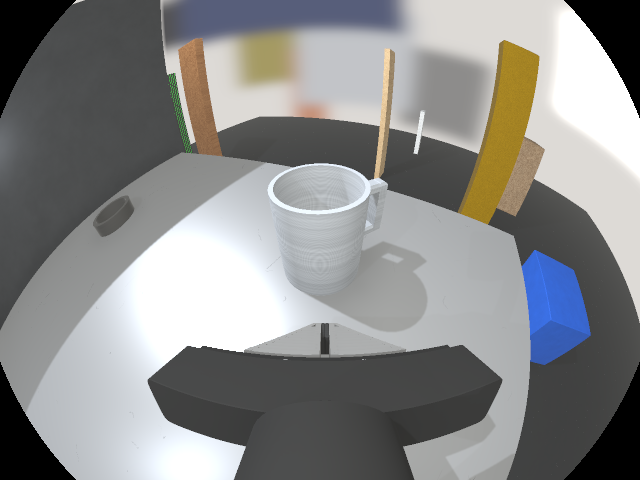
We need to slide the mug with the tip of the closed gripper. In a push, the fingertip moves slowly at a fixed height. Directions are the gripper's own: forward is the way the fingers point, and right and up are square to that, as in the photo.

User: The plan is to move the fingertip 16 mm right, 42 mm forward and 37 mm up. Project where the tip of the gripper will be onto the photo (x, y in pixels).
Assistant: (344, 268)

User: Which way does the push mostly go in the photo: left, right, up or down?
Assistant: up

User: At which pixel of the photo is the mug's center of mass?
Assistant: (327, 232)

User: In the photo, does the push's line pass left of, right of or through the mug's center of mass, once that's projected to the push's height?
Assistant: Right of it

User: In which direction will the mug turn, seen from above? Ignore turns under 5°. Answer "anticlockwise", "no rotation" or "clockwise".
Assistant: anticlockwise
